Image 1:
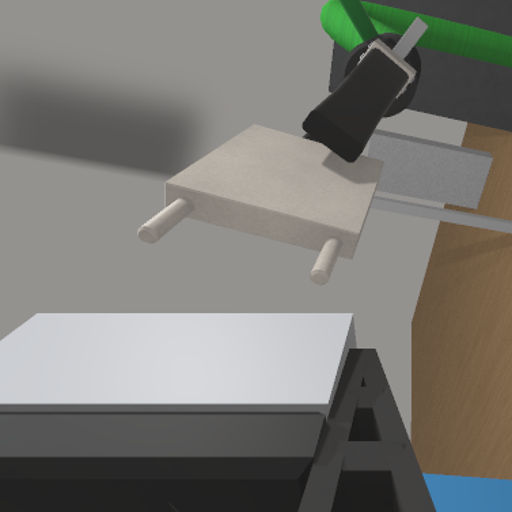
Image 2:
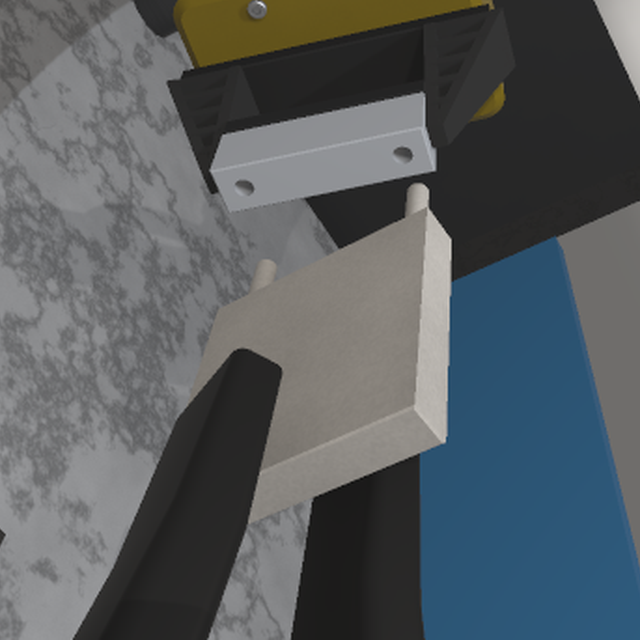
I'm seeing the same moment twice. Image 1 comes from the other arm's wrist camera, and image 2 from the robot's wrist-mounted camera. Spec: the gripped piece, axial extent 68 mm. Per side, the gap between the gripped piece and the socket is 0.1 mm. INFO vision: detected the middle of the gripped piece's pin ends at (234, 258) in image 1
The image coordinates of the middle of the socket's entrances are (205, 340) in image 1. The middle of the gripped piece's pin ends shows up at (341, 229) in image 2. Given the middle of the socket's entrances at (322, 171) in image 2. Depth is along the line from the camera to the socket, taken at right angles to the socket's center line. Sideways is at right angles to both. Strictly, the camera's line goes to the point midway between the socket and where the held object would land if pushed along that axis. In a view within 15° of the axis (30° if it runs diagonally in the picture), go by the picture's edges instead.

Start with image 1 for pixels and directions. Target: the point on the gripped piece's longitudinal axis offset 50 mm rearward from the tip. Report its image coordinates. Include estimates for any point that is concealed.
(304, 171)
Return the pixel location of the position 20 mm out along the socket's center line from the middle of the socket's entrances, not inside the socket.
(256, 269)
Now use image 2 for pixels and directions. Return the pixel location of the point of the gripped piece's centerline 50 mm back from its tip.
(308, 401)
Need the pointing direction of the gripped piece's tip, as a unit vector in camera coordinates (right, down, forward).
[0.00, -0.52, 0.85]
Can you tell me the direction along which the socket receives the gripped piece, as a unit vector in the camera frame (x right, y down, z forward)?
[-0.02, -0.55, 0.84]
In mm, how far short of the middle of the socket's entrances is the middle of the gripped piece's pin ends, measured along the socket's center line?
24 mm
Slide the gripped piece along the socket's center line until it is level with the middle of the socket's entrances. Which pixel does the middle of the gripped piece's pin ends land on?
(350, 165)
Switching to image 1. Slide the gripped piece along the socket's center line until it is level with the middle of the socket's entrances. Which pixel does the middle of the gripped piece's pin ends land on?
(166, 340)
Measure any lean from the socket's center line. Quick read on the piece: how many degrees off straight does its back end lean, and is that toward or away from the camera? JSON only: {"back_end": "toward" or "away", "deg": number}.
{"back_end": "toward", "deg": 1.8}
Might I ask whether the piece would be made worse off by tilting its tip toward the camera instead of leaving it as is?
No
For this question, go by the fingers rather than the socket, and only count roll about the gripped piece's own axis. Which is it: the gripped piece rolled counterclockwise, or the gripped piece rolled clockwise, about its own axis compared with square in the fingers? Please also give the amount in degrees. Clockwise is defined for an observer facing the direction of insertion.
clockwise, 22.9°
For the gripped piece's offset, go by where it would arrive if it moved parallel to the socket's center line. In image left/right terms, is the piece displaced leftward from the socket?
Yes
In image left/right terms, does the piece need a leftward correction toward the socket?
No
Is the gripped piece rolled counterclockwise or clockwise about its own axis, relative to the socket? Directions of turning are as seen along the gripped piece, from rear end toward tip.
counterclockwise
